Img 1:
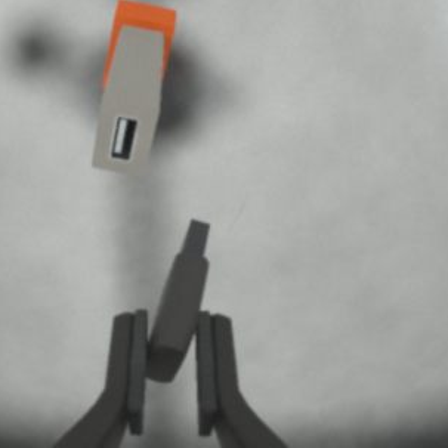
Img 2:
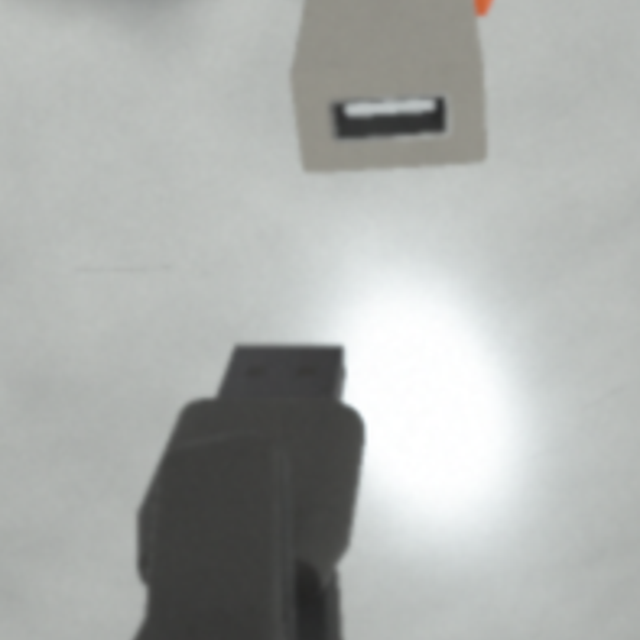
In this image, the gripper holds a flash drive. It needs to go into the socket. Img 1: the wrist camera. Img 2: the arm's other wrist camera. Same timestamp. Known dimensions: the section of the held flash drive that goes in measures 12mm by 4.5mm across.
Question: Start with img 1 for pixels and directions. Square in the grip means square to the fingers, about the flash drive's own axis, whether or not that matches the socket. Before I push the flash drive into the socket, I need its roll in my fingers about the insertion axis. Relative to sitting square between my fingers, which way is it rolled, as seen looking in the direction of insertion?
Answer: Clockwise
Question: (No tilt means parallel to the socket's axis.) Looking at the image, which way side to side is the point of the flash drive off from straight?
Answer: Right
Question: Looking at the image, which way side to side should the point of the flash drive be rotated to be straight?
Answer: Left
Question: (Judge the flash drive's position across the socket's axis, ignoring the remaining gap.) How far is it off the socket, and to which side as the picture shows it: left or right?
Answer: 17.7 mm to the right
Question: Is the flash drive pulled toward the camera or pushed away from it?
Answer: pushed
